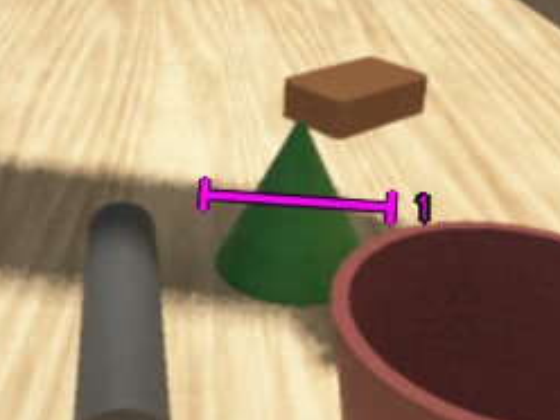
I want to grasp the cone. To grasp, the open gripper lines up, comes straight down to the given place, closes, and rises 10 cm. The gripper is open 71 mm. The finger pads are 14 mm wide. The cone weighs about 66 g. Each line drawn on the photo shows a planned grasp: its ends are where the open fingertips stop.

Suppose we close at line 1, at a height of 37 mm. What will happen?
A finger catches its edge, and pushes it aside.
